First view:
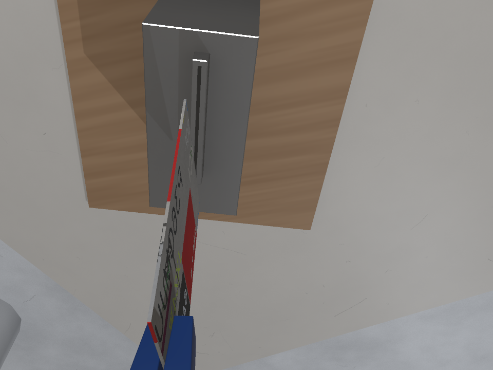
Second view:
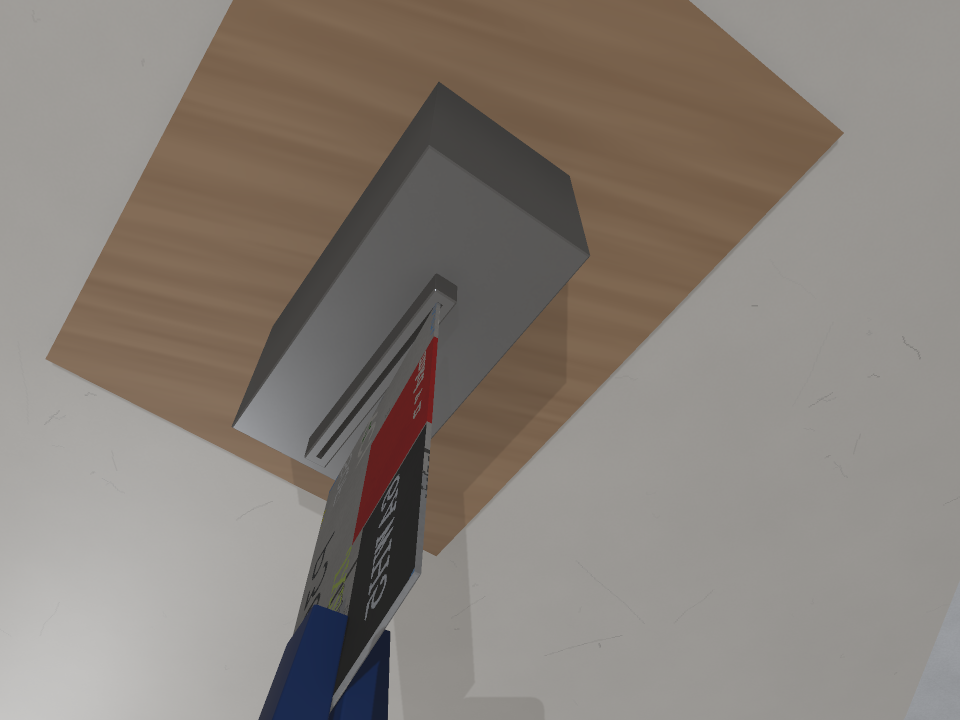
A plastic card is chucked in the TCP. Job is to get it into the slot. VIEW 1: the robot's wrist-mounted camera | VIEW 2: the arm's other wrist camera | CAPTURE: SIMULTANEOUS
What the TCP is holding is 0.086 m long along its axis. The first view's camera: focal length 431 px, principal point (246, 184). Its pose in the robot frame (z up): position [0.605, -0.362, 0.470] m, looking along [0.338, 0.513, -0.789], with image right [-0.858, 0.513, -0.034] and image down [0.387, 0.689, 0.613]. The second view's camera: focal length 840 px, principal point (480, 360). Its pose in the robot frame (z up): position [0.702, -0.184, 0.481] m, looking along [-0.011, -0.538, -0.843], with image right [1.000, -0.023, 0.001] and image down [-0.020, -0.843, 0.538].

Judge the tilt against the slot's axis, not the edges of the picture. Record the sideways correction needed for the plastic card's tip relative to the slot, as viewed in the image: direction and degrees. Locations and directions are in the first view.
Right, 4°
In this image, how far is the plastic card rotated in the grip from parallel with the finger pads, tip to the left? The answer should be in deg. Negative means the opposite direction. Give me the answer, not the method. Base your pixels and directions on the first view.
+2
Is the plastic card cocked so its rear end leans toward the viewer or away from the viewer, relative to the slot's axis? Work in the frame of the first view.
away
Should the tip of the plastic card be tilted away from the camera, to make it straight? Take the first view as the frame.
Yes
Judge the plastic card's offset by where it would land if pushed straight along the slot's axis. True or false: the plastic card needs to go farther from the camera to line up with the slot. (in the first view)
False
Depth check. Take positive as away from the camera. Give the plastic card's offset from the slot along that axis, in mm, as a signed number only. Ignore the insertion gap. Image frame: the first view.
+5.3
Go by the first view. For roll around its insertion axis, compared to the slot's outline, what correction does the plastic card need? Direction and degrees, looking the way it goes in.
Clockwise 7°
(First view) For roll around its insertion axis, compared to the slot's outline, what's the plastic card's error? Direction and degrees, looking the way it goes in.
Counterclockwise 7°
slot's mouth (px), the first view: (196, 128)
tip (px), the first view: (192, 156)
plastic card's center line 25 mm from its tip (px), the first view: (187, 202)
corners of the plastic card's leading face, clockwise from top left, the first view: (184, 102), (186, 102), (199, 201), (197, 201)
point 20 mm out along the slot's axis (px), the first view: (190, 155)
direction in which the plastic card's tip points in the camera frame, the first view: [-0.01, -0.70, 0.72]
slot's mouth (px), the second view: (375, 385)
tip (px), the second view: (382, 401)
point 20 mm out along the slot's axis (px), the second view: (366, 436)
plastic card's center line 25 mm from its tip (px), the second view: (370, 463)
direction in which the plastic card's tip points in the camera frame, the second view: [-0.02, -0.43, 0.90]
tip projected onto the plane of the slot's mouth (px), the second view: (387, 369)
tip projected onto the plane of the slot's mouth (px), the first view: (196, 139)
